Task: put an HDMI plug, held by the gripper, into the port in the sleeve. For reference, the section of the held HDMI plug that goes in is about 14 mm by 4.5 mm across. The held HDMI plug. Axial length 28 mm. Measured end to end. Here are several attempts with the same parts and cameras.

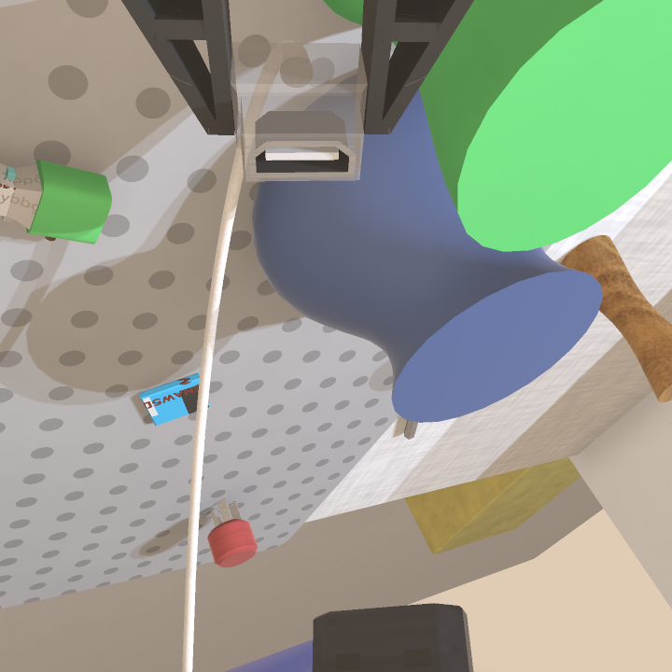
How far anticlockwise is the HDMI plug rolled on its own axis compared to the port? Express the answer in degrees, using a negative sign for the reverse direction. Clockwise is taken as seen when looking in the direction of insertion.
21.2

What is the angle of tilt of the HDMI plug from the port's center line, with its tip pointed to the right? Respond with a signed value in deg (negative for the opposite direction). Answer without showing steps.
4.2

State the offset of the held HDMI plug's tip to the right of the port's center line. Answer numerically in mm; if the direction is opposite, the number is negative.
5

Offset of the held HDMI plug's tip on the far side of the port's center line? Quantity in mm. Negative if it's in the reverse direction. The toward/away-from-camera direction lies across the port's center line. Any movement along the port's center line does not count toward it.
1

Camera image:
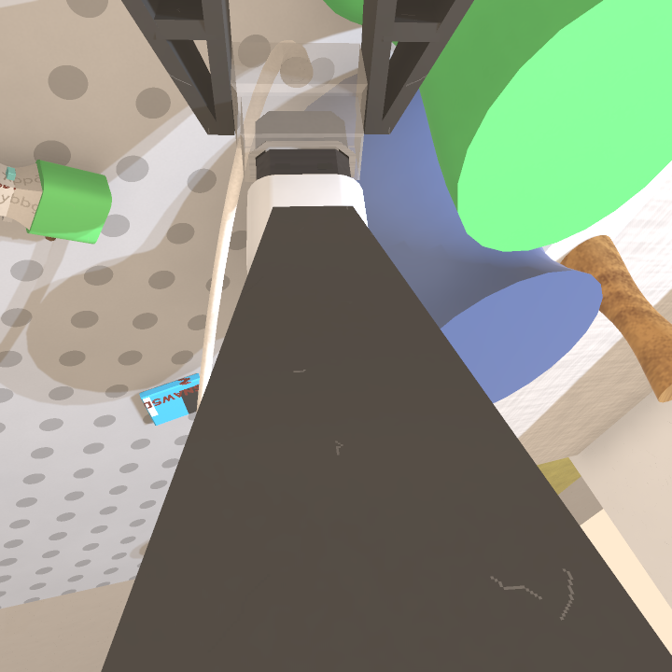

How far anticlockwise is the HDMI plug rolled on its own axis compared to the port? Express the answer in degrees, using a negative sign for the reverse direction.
0.0

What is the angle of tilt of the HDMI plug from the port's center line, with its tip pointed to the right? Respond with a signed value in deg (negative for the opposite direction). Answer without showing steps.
0.0

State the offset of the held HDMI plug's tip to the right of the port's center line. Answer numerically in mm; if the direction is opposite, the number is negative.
0

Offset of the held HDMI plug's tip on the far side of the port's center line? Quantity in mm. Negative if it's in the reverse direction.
0

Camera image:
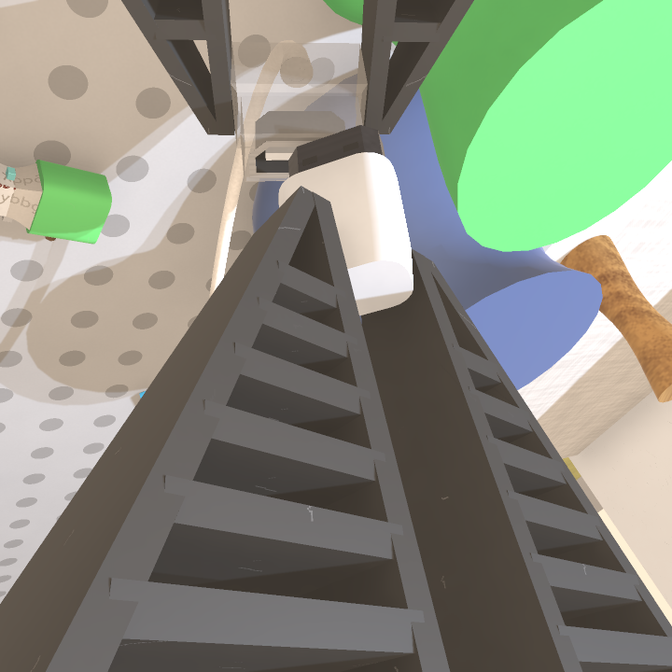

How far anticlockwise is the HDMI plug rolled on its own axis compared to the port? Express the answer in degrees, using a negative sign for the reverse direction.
22.1

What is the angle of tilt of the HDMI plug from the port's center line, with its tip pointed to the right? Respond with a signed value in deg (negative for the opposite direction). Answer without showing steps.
-0.1

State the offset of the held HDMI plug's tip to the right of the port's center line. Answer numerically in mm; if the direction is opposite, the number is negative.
5

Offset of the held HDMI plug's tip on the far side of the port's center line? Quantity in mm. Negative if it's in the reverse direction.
-3

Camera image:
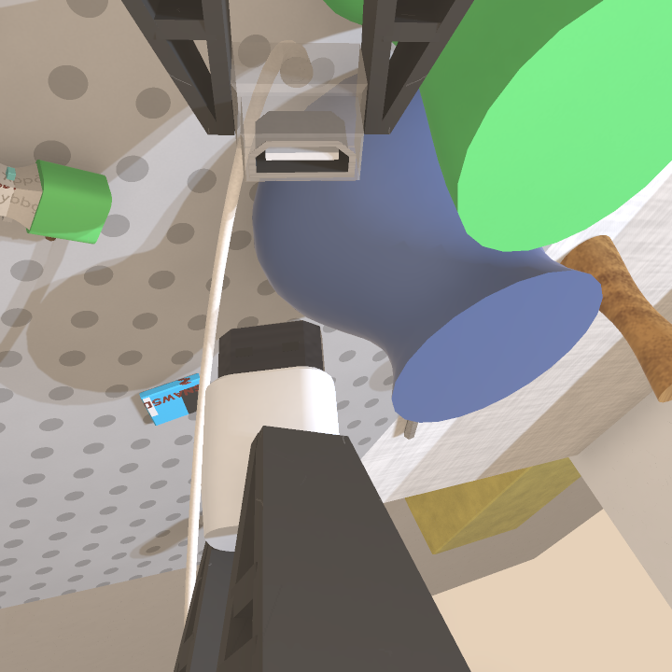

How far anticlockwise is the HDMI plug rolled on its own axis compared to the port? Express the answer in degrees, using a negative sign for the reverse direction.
8.4

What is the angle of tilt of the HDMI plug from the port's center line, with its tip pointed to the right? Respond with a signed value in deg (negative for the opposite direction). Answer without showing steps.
-0.2

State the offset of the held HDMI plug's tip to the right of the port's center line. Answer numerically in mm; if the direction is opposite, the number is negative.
-6

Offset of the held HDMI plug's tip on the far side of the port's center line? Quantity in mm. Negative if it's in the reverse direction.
9

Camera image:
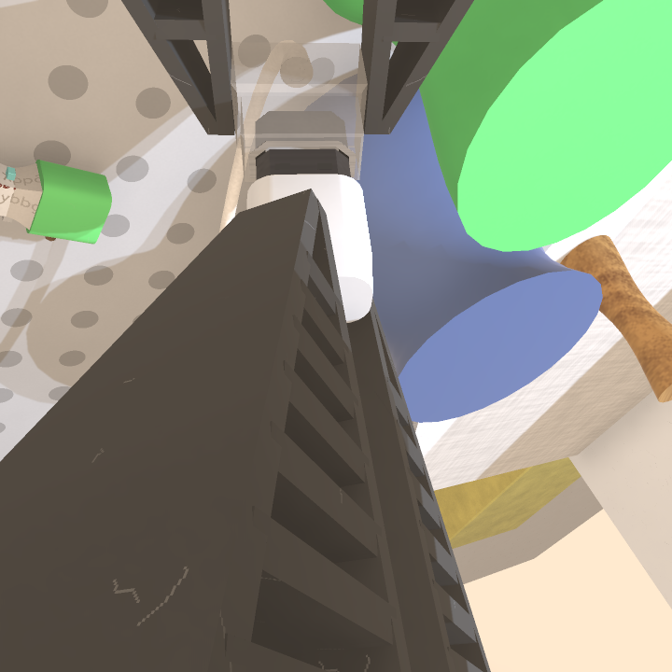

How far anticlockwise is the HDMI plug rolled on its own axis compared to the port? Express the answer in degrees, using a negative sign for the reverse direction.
0.0

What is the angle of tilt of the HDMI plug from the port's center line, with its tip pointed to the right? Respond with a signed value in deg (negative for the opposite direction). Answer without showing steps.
0.0

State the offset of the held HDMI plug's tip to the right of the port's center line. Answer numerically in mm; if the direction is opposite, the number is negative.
0

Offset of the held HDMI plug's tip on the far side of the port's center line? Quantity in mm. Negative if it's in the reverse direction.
0

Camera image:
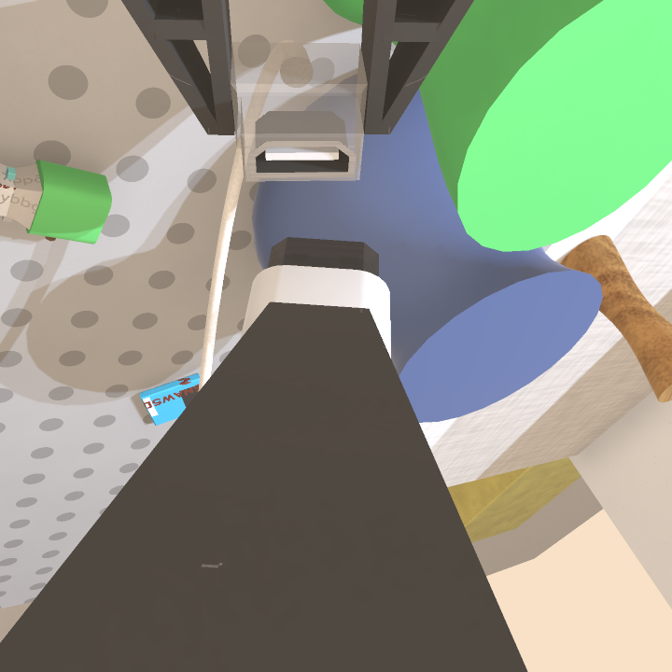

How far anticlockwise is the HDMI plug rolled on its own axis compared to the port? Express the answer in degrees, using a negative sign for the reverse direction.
-0.2

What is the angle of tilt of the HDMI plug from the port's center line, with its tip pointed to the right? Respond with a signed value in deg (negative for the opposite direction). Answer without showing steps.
6.6

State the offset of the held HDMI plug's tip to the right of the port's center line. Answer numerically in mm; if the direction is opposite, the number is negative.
2

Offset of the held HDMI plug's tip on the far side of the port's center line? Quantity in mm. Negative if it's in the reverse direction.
-1

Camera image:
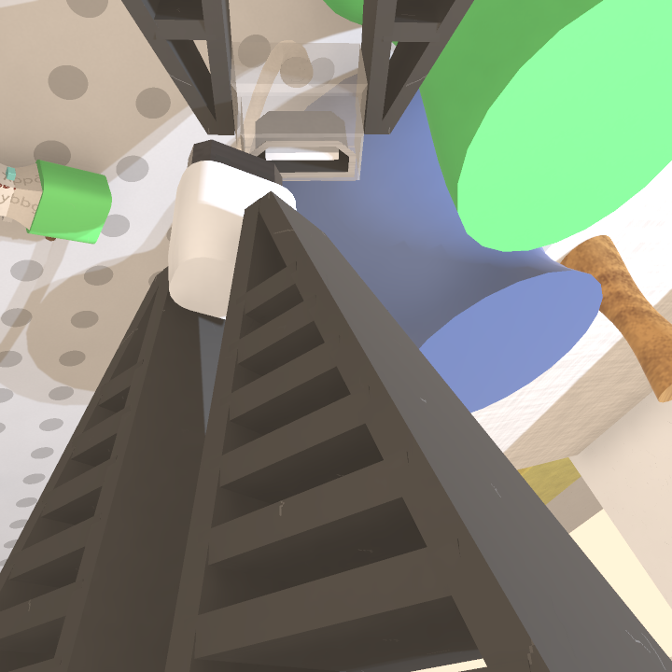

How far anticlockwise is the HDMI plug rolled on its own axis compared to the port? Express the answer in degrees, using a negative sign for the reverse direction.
-25.0

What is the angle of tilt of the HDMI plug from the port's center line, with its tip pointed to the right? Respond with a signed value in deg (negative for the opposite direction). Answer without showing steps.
-0.3

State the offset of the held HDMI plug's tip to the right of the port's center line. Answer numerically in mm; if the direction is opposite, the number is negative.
-10

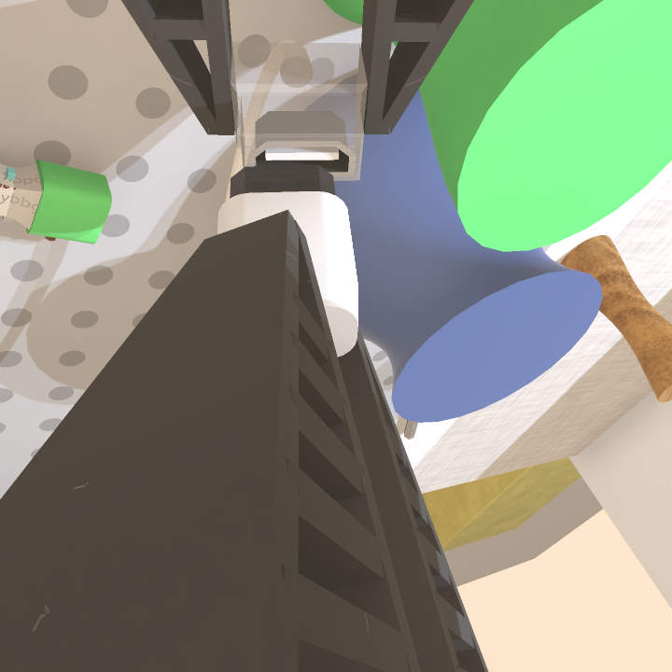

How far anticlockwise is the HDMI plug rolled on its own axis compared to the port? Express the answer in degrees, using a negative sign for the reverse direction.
0.9

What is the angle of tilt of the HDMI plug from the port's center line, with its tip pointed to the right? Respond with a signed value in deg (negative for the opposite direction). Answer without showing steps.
-0.2

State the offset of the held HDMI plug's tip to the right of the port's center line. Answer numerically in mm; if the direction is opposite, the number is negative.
-3

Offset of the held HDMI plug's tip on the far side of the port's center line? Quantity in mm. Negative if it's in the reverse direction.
-4
